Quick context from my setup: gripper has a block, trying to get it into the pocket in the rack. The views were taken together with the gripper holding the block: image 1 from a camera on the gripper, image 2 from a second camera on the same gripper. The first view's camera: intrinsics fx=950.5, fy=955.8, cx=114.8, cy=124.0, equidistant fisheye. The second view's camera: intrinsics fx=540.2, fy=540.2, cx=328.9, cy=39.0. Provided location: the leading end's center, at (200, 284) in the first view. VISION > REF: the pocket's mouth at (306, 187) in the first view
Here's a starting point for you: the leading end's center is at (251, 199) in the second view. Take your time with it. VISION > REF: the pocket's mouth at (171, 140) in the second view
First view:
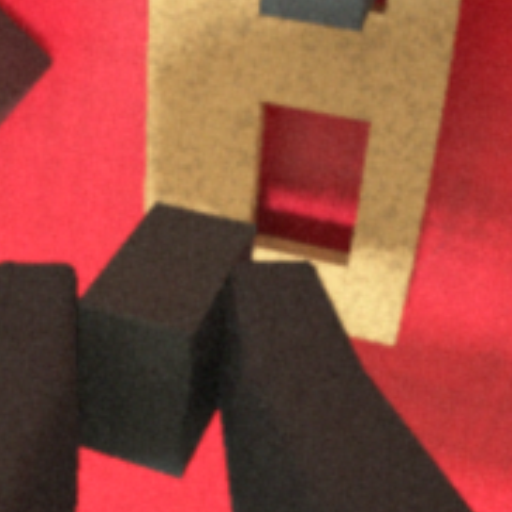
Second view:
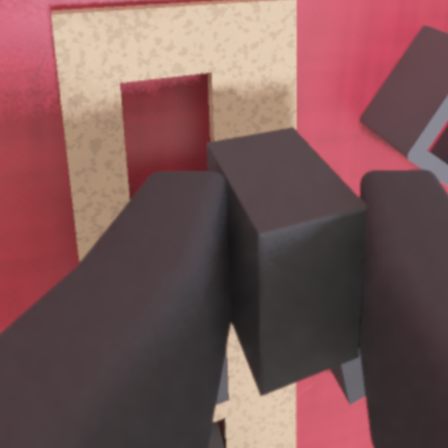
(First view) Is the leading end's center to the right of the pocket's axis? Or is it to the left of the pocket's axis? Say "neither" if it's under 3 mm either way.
Left
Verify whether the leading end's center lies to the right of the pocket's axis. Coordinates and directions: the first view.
No
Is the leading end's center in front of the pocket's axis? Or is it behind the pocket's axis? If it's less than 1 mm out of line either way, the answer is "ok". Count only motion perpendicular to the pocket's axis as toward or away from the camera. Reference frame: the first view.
Behind
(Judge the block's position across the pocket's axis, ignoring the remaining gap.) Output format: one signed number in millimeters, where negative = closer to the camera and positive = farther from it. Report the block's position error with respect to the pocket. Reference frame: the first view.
3
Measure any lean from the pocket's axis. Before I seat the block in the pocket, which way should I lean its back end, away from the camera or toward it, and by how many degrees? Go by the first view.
Away from the camera, by 2 degrees.
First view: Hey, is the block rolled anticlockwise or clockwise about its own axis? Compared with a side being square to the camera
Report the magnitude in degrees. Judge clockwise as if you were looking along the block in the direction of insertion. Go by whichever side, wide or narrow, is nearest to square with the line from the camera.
Anticlockwise, 22 deg
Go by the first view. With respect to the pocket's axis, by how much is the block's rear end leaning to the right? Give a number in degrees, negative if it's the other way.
-2
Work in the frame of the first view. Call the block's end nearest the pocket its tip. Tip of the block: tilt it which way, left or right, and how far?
2° to the left
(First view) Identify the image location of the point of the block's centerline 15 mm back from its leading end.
(153, 360)
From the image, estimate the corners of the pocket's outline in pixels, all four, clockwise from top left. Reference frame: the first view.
(259, 100), (371, 121), (348, 268), (246, 245)
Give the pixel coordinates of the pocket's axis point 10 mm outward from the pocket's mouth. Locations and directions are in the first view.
(289, 225)
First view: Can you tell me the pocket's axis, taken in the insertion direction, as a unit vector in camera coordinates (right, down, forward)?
[0.38, -0.44, 0.81]
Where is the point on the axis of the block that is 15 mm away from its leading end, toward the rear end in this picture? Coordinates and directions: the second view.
(292, 266)
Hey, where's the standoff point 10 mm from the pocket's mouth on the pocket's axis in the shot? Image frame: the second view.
(181, 165)
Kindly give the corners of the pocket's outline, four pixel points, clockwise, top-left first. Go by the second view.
(119, 82), (211, 72), (216, 191), (130, 209)
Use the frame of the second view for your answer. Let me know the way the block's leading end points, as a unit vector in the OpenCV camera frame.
[-0.44, -0.26, 0.86]
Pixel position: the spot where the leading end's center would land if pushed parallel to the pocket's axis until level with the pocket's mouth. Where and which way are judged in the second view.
(210, 131)
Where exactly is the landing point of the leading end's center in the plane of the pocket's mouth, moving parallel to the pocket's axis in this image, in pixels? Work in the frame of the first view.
(256, 181)
